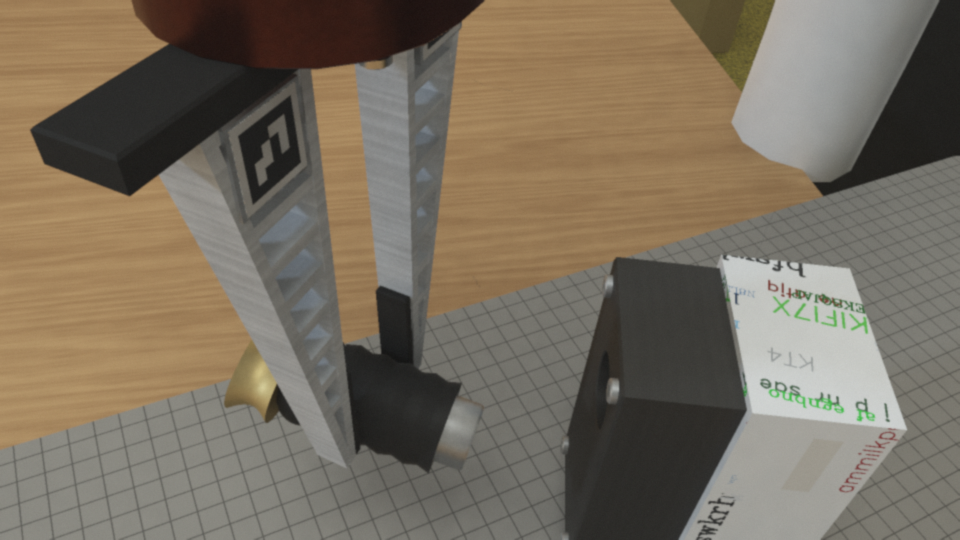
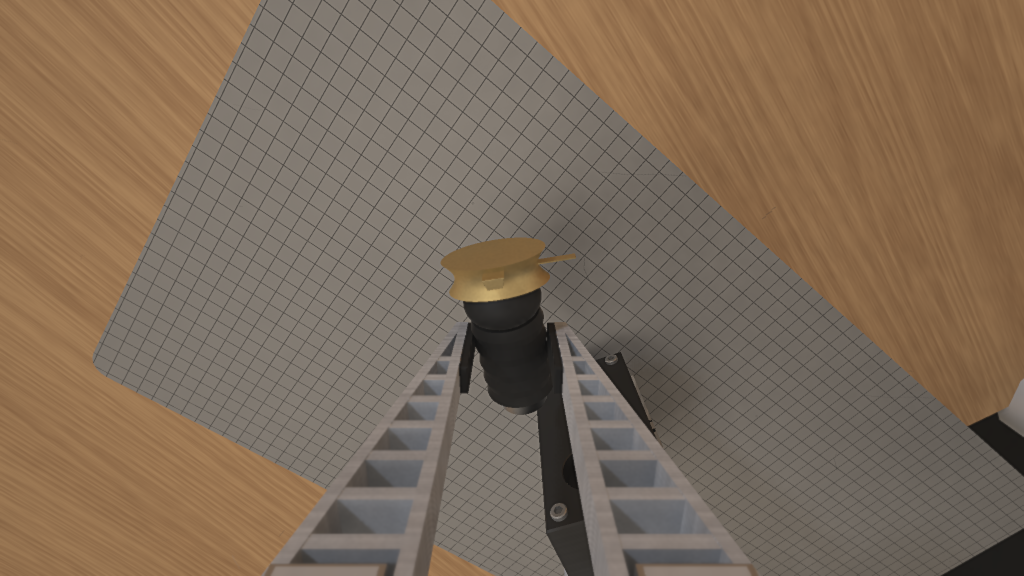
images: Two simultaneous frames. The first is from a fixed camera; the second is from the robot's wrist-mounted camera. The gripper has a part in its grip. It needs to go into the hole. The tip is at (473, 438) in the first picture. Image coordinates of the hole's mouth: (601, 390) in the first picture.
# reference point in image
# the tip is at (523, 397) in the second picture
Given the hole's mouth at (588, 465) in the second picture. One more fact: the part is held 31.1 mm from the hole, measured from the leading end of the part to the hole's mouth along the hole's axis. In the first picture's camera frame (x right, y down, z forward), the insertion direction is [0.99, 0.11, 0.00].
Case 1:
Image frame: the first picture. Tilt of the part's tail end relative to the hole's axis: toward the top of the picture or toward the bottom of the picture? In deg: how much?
14.1° up
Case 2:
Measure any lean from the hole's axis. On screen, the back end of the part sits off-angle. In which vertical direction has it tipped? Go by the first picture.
Up
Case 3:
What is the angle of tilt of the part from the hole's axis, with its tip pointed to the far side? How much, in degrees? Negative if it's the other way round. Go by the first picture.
-0.5
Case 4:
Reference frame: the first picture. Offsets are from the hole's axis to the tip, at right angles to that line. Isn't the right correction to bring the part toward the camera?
No
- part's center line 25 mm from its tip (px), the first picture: (379, 402)
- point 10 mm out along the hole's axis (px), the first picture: (562, 385)
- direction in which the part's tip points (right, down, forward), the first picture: [0.94, 0.34, -0.05]
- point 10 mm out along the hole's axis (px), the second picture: (579, 446)
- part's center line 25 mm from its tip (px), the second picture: (512, 343)
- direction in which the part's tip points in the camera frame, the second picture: [0.17, 0.84, 0.51]
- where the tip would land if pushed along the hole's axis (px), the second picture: (552, 459)
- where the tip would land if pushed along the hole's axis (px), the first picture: (597, 451)
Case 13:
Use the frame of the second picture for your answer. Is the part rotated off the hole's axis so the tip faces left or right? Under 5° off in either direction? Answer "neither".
left
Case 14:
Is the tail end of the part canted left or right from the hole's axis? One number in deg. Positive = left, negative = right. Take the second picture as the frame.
-9.9
